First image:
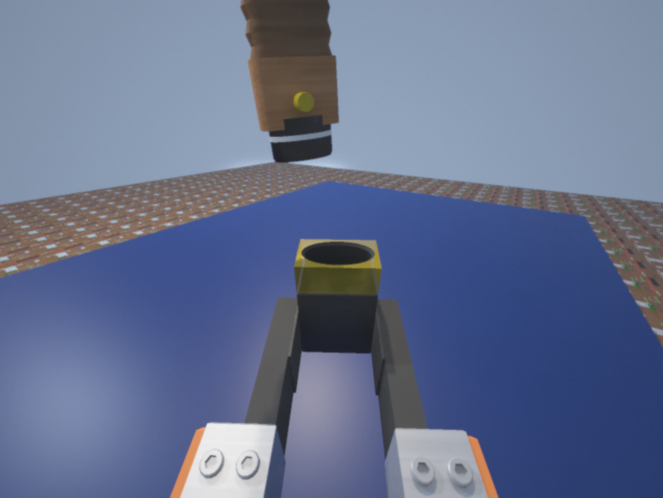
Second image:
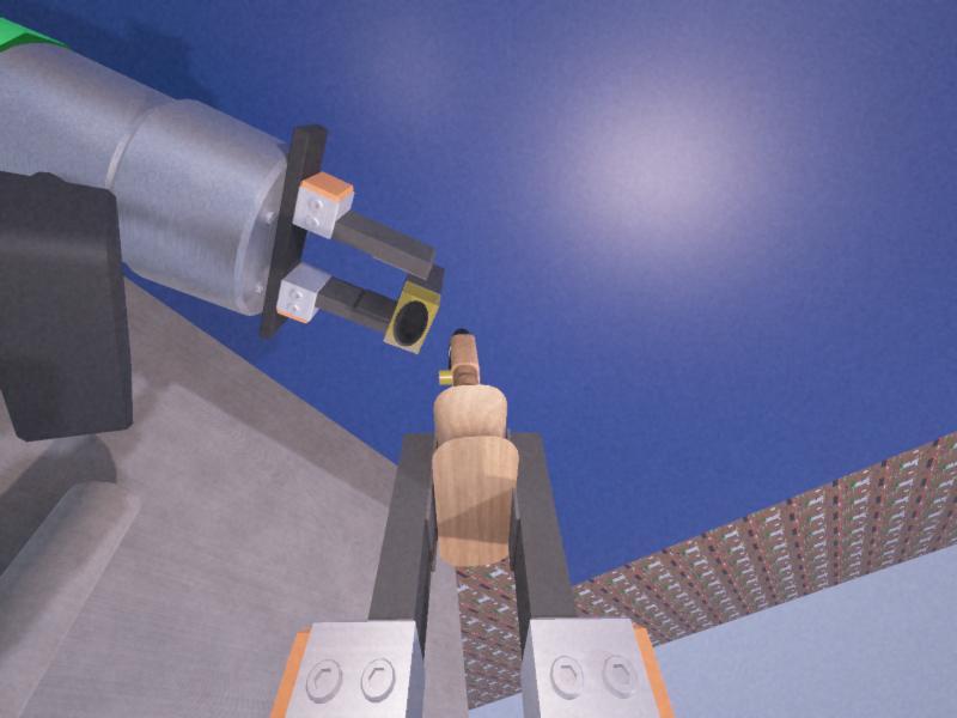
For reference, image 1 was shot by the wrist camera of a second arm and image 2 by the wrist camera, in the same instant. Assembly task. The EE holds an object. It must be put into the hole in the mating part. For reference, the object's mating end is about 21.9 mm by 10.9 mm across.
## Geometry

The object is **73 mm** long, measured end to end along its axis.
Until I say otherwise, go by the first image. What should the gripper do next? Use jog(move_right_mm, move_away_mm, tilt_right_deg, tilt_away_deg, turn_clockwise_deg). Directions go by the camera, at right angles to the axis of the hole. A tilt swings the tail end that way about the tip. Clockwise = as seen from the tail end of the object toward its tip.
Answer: jog(11.1, -21.5, 4, -3, 24)
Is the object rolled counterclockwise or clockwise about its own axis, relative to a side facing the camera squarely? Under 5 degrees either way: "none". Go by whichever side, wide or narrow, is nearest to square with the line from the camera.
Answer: counterclockwise
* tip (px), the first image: (303, 157)
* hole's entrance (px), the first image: (337, 252)
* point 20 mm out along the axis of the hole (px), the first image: (338, 198)
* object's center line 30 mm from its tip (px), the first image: (292, 54)
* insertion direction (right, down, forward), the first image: [0.00, 0.83, 0.55]
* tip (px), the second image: (461, 351)
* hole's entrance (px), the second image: (410, 324)
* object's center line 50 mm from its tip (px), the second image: (469, 441)
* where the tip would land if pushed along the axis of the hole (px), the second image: (463, 318)
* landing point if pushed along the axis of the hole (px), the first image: (307, 223)
